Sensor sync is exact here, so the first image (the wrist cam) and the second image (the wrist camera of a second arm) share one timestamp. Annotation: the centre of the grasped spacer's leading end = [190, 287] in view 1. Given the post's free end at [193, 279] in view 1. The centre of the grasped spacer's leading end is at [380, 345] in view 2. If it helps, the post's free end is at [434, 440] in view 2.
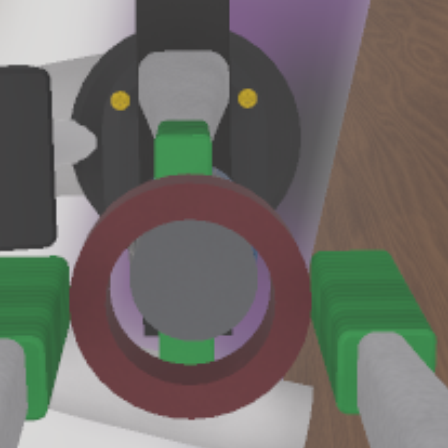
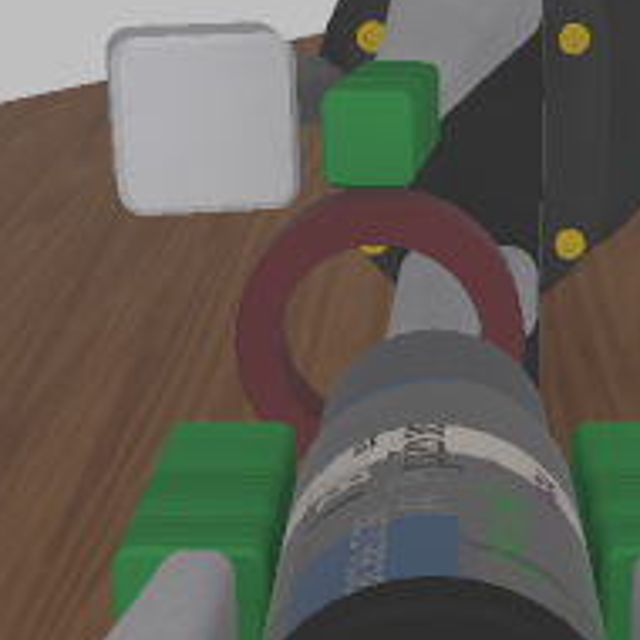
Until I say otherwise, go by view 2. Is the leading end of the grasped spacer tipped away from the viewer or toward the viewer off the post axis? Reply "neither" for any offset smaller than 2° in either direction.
neither
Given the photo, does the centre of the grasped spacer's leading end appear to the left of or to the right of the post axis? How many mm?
5.4 mm left
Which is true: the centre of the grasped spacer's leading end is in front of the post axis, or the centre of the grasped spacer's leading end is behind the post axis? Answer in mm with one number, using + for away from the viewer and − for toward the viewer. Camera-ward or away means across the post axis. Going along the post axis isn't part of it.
-0.3
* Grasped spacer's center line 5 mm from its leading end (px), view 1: [190, 296]
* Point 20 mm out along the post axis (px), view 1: [194, 311]
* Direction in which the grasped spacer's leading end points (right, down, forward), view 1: [-0.01, -0.20, 0.98]
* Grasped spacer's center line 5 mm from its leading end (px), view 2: [381, 333]
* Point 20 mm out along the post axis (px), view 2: [434, 376]
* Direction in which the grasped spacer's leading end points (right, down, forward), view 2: [0.00, 0.29, -0.96]
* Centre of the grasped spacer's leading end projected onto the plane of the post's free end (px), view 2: [370, 433]
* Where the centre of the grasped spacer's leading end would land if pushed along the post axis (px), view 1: [189, 244]
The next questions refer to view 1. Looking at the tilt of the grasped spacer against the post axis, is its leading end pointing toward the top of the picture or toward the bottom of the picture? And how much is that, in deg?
0°
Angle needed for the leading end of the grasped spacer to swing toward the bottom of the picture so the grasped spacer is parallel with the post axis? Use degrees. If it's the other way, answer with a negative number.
0
